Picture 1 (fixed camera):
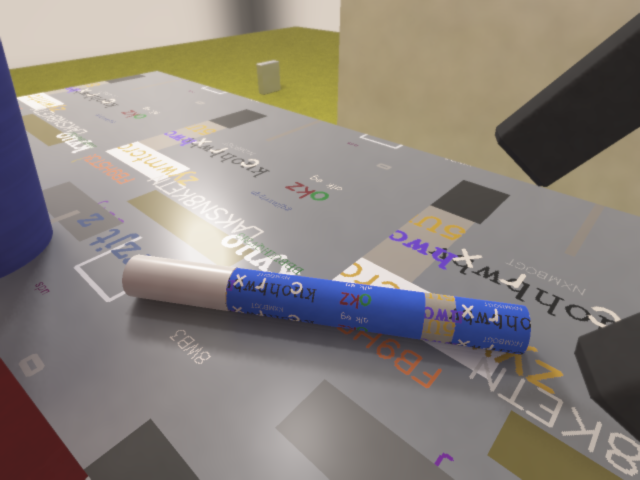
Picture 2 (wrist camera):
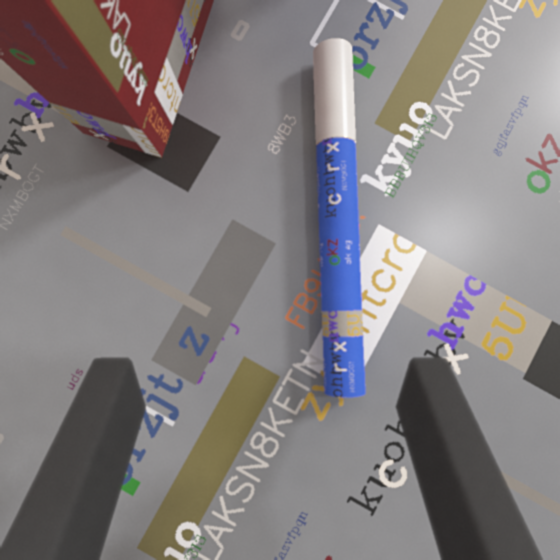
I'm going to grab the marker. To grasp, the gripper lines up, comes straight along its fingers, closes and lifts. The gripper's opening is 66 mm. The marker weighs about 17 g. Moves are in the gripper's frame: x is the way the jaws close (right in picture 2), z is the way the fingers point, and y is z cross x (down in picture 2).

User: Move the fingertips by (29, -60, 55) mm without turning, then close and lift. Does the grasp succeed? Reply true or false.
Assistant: false
